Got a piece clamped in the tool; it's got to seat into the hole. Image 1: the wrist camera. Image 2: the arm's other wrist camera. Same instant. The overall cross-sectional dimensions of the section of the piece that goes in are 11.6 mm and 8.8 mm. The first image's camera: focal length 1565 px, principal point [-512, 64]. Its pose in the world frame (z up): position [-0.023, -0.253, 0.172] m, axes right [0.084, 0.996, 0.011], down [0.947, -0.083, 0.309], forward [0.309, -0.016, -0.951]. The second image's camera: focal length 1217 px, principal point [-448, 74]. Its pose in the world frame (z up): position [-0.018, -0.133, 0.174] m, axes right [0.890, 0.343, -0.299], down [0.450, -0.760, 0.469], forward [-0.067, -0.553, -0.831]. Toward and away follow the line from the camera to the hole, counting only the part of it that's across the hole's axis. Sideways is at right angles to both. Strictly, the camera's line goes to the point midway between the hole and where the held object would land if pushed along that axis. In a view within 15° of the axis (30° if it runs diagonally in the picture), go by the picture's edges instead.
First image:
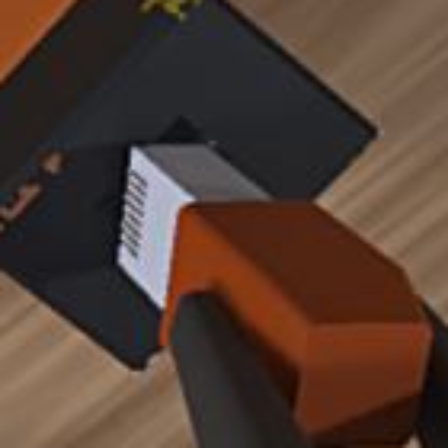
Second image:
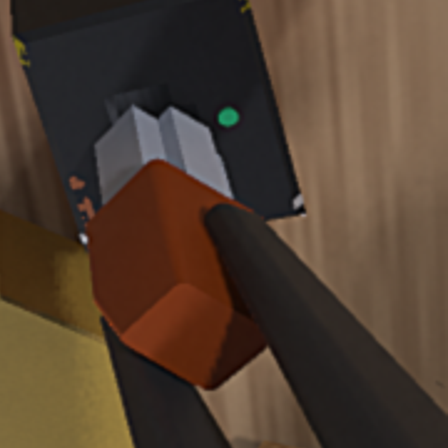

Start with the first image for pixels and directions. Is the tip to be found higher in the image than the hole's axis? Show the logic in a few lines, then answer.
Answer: Tip at [160, 203], hole at [161, 182]
Gap along the axis ≈ 1.7 mm
Pushed straight in, it lands at [152, 196]
Its miss has a component of 15.8 px toward the bottom of the picture
Scale that way ≈ 10.97 px/mm
Offset = 15.8 / 10.97 = 1.4 mm
Final answer: no
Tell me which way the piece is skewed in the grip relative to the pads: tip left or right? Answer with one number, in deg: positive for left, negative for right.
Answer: 0
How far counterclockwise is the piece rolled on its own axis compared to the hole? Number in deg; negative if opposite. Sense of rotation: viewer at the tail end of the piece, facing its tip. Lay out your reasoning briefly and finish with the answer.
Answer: Across its tip, its midline runs from [152, 260] to [167, 145]
Matched to the hole, that would run from [115, 248] to [205, 157]
So it's rolled about 39° counterclockwise
Final answer: +39
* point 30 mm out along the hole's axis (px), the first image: [327, 334]
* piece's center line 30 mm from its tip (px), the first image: [329, 359]
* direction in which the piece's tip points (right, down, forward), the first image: [-0.01, -0.30, 0.95]
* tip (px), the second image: [156, 149]
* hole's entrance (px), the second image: [148, 133]
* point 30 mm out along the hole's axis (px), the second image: [181, 289]
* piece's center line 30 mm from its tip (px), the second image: [191, 310]
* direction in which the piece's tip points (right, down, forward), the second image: [0.30, -0.46, 0.83]
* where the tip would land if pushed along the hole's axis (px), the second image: [154, 142]
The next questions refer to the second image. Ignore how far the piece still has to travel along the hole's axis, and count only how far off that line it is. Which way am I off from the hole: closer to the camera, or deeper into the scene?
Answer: Deeper into the scene.
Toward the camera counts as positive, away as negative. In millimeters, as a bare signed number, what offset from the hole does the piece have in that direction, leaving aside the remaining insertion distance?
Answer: -1.4
